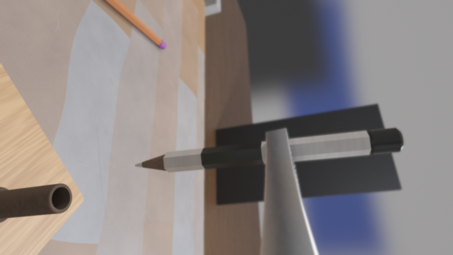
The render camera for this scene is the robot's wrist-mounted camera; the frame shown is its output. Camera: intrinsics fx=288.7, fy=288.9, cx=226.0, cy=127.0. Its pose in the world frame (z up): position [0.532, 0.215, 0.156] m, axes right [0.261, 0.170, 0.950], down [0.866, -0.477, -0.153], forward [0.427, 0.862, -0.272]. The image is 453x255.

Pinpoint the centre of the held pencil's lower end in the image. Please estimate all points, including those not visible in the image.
[135, 165]
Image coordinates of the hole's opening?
[61, 198]
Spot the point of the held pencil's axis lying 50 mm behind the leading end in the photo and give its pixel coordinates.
[253, 153]
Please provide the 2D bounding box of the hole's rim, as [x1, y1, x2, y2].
[51, 186, 70, 209]
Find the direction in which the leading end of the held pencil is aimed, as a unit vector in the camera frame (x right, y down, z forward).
[-0.96, 0.12, 0.25]
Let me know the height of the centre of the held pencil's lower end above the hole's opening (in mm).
31 mm
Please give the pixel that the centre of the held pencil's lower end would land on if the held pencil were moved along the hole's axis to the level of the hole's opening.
[76, 173]
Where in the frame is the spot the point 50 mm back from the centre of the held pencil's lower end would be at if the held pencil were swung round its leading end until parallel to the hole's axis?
[251, 149]
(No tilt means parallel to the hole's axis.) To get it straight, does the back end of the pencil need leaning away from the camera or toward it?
Toward the camera
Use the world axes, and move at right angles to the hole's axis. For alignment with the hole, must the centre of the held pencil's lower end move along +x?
Yes
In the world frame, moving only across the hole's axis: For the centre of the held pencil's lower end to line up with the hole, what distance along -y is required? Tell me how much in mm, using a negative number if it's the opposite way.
13
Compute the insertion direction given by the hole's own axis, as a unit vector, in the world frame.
[0.00, 0.00, -1.00]
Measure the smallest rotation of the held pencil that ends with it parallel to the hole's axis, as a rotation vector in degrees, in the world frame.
[1, -3, 0]
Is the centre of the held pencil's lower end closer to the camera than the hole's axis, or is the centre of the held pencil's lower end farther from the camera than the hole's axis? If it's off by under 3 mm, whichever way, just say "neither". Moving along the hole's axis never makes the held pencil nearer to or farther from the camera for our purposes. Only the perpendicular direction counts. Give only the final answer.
Farther
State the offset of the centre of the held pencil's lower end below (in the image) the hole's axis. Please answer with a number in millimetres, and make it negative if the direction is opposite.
-10
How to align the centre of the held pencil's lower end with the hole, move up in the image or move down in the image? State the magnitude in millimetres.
Down, 10 mm
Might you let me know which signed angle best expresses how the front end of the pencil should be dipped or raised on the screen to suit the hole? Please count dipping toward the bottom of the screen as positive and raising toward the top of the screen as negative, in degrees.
+2°
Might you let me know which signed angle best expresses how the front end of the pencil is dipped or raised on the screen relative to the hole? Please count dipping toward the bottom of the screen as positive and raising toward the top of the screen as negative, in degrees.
-2°
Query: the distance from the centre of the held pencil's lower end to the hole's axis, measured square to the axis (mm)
13 mm
